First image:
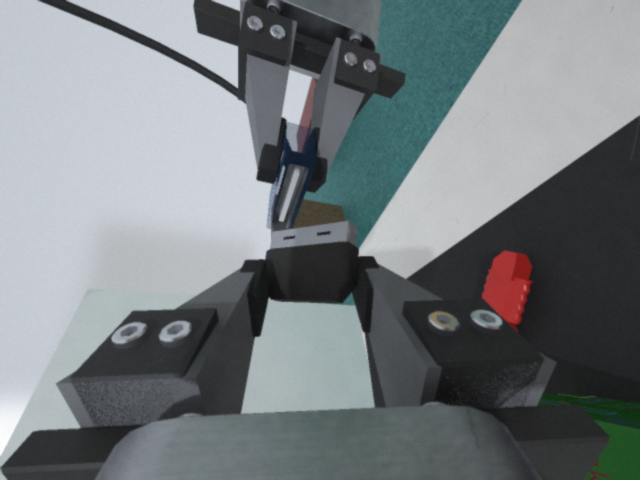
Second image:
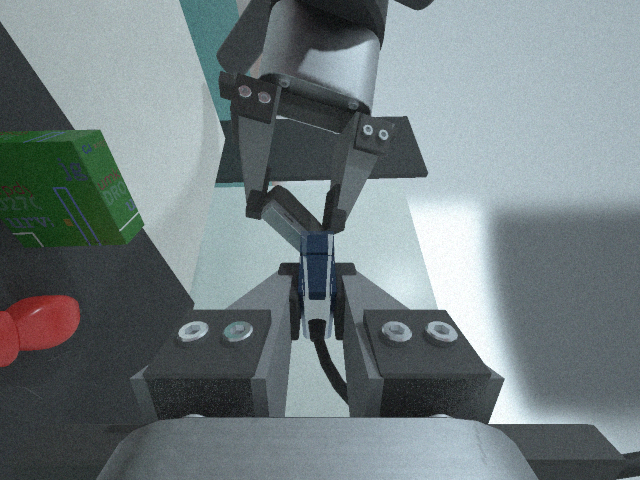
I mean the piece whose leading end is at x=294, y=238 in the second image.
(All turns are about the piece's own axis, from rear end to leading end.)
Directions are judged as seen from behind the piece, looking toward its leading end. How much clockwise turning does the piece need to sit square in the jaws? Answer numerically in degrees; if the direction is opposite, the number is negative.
32

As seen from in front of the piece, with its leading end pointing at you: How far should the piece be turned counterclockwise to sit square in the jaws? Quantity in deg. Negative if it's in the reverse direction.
32

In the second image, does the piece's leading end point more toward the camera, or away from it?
toward

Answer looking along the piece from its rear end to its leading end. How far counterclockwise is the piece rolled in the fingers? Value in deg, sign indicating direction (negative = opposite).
32
